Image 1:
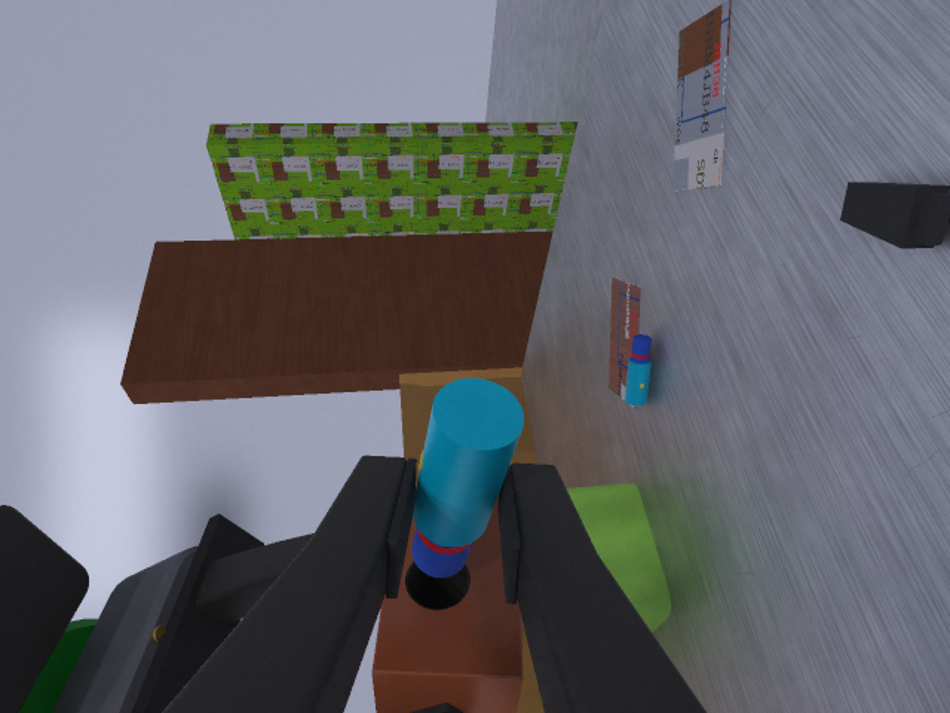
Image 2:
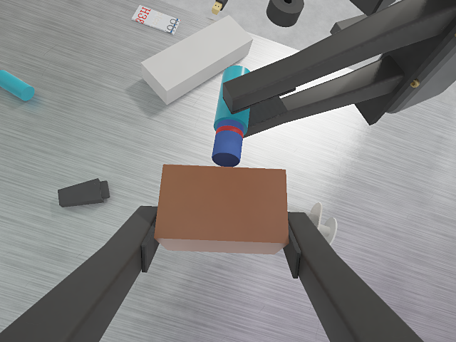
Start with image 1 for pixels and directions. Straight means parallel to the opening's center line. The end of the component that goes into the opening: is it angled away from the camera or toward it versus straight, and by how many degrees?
Away from the camera, 5.4°
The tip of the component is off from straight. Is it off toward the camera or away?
away
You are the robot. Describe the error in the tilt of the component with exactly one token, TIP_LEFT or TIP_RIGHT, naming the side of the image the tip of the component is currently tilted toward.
TIP_LEFT
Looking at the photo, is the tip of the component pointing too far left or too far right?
It's pointing too far left.
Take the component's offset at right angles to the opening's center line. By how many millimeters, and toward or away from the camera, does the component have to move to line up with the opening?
1.8 mm toward the camera.
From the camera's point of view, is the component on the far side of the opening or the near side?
The far side
